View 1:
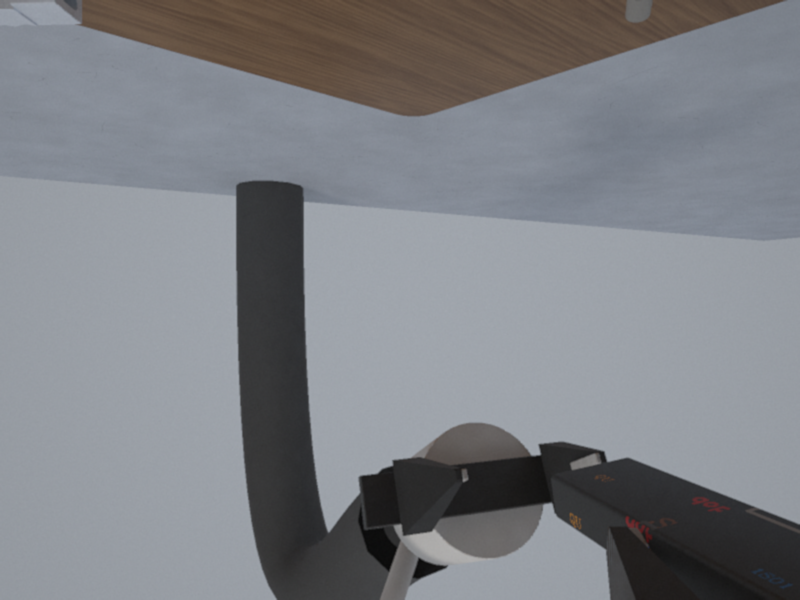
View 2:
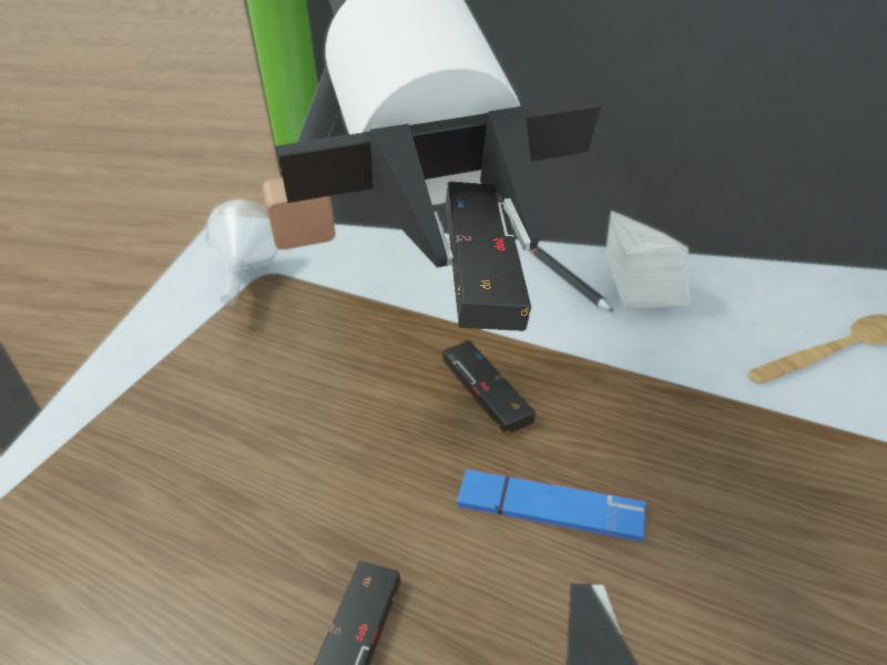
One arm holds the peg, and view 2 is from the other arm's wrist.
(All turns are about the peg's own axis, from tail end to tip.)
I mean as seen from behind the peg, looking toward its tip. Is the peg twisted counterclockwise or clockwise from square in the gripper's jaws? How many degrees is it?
Counterclockwise, 8.3°
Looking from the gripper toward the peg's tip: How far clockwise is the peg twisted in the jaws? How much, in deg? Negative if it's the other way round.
-8.3
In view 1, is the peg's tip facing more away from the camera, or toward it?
Away
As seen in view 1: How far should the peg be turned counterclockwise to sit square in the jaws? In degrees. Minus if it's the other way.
-8.3
